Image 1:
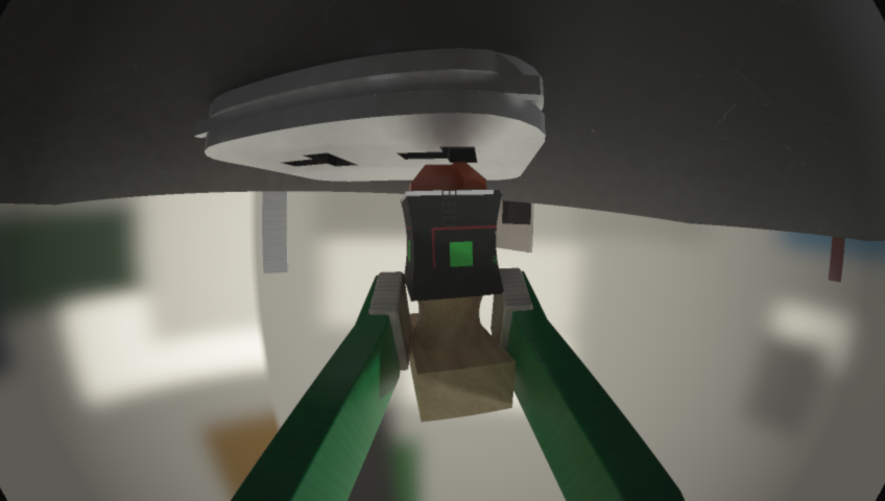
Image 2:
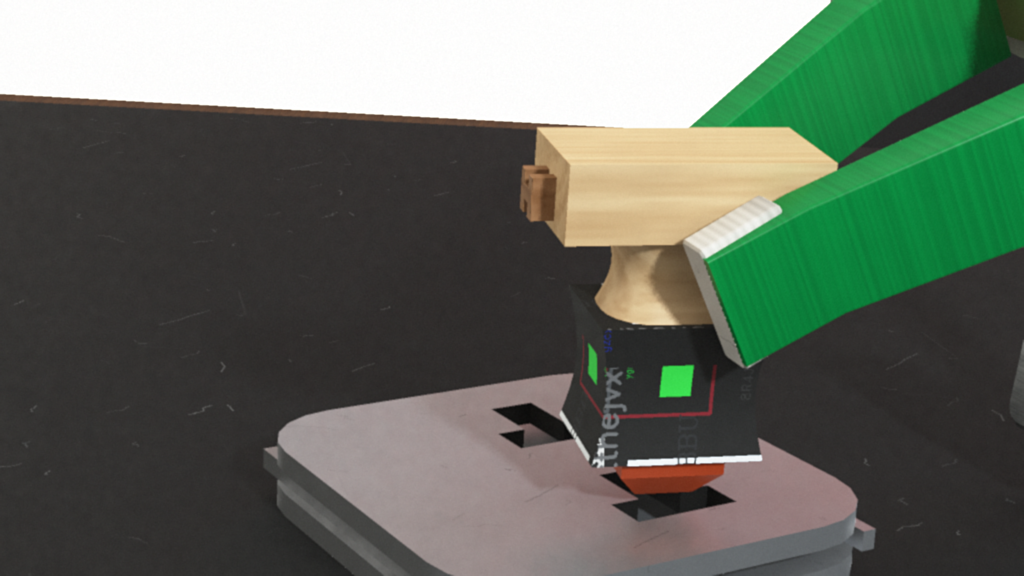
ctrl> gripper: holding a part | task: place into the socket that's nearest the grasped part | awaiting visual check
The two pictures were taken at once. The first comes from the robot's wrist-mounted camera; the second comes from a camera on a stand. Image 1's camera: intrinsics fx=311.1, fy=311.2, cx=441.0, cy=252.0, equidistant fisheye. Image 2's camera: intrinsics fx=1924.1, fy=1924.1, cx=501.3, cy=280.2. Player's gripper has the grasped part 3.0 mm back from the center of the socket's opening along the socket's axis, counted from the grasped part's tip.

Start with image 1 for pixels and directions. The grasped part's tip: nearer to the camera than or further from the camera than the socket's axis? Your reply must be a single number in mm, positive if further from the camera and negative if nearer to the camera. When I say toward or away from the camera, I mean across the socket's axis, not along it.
0.7
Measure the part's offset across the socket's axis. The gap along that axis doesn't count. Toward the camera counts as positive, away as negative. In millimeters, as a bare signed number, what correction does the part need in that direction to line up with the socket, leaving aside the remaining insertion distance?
0.7
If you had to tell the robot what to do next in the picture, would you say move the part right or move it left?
I'd say move it left.
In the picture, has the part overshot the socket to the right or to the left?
It has overshot to the right.
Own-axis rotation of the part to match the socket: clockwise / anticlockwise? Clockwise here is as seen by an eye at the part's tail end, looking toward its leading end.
anticlockwise
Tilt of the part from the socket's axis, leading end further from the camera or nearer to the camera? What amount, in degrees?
0°
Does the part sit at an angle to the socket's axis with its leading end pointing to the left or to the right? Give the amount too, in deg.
left, 3°
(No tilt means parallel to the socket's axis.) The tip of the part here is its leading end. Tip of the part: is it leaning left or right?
Left.
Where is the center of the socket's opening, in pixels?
(437, 155)
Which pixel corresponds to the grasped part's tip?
(443, 165)
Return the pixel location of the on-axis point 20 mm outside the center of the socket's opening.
(436, 221)
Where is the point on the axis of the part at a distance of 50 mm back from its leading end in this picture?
(448, 325)
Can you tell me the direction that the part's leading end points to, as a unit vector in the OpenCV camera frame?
[-0.03, -0.99, -0.11]
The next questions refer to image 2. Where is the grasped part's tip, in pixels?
(654, 480)
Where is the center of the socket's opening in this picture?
(653, 490)
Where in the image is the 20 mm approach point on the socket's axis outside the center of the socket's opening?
(659, 394)
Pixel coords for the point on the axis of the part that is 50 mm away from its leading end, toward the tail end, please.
(676, 236)
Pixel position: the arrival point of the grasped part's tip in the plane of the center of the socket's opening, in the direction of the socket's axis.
(653, 494)
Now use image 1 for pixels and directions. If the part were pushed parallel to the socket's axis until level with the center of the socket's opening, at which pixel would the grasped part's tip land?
(443, 156)
